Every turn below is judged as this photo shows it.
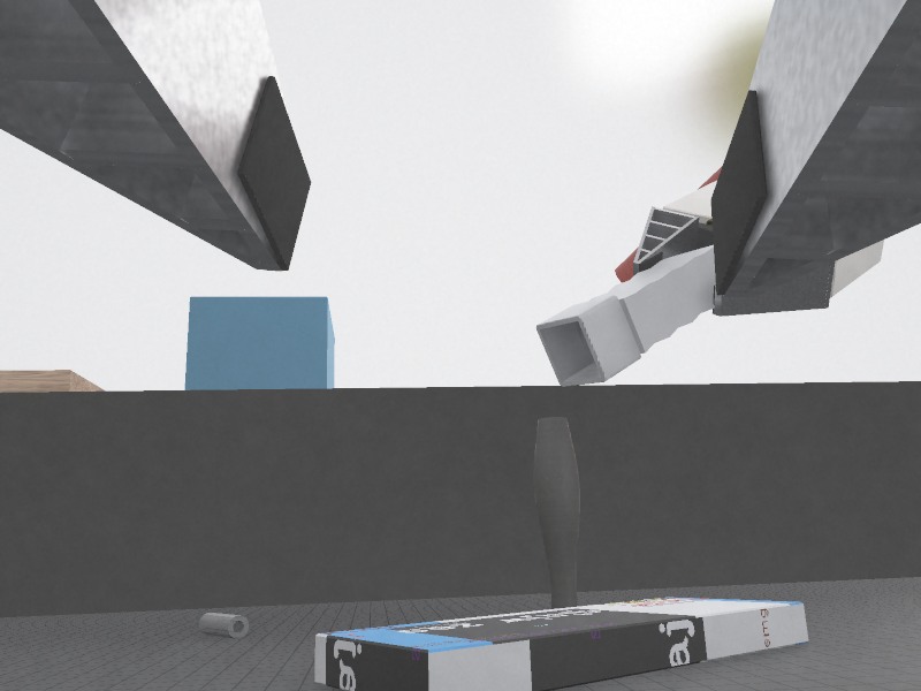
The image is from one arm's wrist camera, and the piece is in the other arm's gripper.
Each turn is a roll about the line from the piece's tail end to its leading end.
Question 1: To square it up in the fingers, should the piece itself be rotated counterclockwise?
No
